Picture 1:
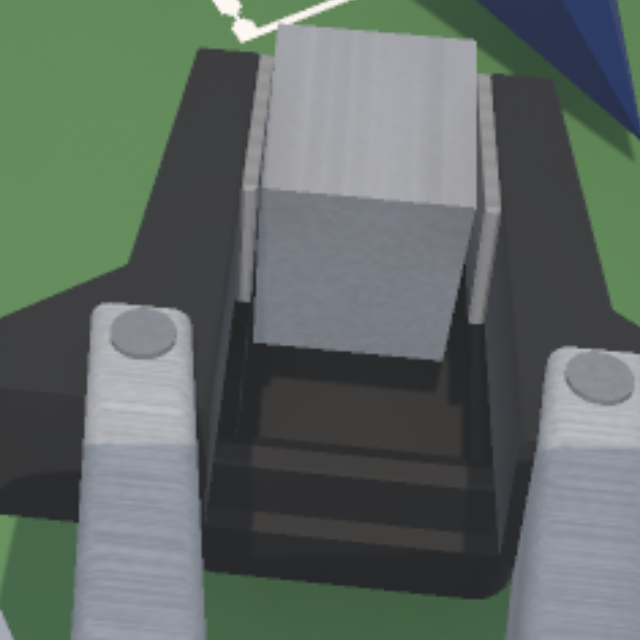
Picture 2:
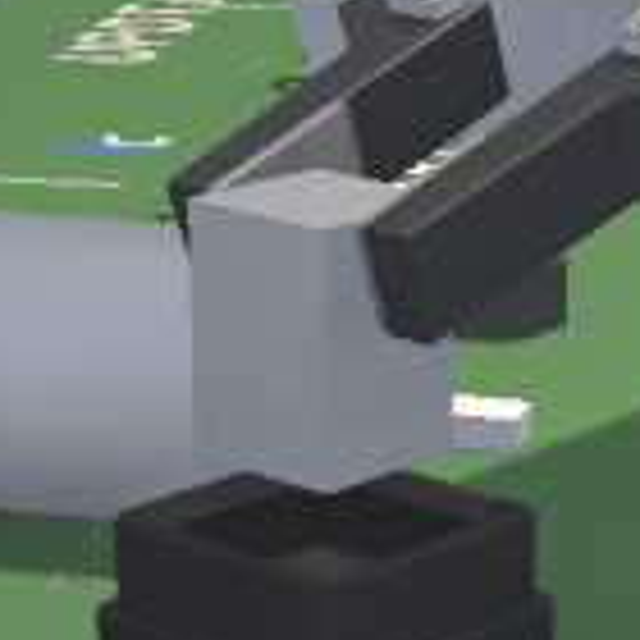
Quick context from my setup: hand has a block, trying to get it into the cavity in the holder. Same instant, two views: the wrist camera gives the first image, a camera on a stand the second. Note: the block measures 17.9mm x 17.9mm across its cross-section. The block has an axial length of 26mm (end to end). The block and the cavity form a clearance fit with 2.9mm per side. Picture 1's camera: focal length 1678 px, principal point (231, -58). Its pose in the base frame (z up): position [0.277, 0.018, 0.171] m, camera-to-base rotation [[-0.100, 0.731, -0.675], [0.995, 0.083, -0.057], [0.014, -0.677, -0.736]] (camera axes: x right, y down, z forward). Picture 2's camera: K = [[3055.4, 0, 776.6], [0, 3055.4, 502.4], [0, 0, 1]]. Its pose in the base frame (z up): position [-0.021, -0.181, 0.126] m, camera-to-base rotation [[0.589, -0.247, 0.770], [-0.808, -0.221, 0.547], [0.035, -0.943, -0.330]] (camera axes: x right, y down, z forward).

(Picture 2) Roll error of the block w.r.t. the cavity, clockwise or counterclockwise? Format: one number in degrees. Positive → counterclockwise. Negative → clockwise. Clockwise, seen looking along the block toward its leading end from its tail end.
0
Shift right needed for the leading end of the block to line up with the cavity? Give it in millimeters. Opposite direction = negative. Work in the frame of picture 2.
0.2
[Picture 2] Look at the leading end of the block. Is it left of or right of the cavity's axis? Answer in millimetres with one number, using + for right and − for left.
-0.2
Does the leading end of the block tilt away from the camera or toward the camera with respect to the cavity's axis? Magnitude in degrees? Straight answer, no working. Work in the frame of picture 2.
0 degrees
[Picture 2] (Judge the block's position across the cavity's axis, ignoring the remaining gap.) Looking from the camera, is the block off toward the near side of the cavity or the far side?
Near side
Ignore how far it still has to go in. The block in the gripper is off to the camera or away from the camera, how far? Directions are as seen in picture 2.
To the camera, 2.8 mm.
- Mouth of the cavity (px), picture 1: (364, 328)
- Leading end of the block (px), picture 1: (352, 269)
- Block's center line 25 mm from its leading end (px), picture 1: (371, 117)
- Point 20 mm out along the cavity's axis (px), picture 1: (380, 217)
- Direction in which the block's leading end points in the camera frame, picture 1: [-0.01, 0.67, 0.74]
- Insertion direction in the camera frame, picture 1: [-0.01, 0.68, 0.74]
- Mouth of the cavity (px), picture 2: (326, 511)
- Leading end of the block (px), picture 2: (324, 453)
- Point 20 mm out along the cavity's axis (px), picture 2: (324, 321)
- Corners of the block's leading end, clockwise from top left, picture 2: (194, 454), (321, 414), (451, 451), (326, 494)
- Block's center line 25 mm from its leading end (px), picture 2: (321, 207)
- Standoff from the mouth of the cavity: 7.2 mm
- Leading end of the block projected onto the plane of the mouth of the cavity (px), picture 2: (325, 521)
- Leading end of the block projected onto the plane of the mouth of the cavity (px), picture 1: (347, 307)
